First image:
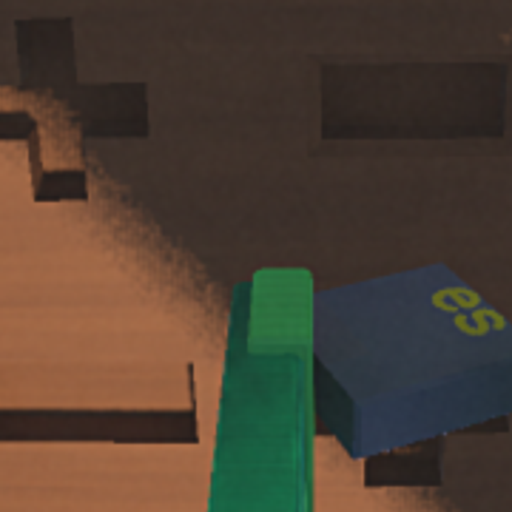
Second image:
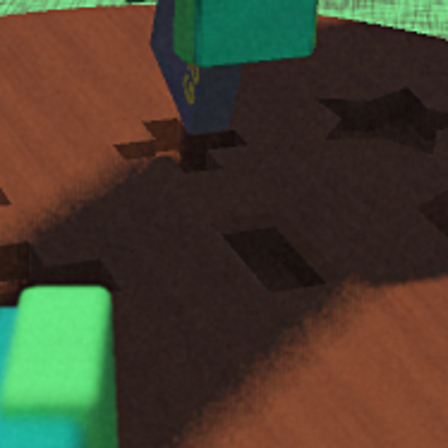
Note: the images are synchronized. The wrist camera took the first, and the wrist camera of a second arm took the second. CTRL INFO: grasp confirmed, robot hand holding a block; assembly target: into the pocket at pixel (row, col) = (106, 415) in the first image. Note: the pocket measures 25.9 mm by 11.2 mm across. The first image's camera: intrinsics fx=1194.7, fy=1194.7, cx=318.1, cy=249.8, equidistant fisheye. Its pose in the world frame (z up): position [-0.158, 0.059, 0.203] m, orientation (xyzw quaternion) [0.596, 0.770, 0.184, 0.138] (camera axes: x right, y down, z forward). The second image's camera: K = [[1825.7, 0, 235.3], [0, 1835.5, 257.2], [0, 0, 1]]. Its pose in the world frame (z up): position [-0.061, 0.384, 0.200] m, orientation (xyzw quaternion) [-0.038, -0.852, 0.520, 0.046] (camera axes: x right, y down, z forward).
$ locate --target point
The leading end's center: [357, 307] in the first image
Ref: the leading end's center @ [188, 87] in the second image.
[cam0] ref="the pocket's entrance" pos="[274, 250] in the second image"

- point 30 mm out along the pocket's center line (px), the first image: [436, 194]
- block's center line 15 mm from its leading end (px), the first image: [417, 371]
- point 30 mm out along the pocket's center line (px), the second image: [282, 99]
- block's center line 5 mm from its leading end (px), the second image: [191, 68]
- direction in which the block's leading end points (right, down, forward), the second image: [-0.16, 0.63, 0.76]
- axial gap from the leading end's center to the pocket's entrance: 30 mm
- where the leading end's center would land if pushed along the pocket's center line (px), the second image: [183, 240]
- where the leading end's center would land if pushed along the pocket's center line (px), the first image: [349, 203]
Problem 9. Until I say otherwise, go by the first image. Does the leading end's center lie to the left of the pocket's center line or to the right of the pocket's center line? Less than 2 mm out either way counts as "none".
left
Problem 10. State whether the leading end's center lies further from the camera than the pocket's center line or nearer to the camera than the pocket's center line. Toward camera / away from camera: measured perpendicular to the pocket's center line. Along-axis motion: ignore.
further
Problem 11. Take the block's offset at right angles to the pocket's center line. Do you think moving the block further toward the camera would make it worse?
No
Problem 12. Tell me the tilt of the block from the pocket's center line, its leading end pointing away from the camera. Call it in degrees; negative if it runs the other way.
-6
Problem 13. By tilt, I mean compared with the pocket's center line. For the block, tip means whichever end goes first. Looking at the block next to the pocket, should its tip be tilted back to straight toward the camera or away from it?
Its tip should be tilted back away from the camera.
